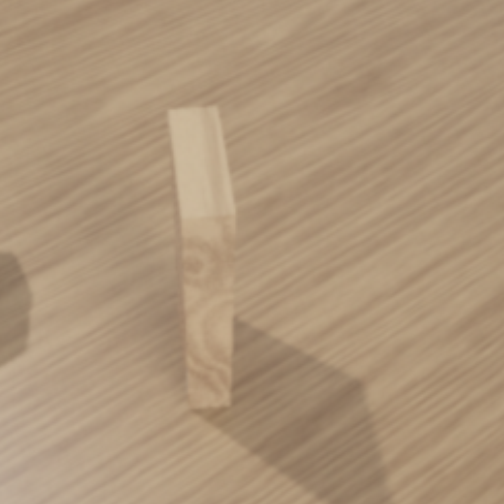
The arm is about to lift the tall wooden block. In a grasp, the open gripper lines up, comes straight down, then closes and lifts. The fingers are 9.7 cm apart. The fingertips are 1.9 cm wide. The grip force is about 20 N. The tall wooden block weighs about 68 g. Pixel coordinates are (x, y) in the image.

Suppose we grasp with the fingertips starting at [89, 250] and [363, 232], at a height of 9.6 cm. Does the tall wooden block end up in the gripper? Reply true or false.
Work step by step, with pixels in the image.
Way in: clear.
The fingers overlap it by 2.3 cm from their tips.
Width at the pads: 1.9 cm
Once gripped, the pads press on it head-on.
Weight: about 68 g
Center of mass: [202, 271], 2.0 cm horizontally from the middle of where it's gripped
The pads can hold that.
Answer: true
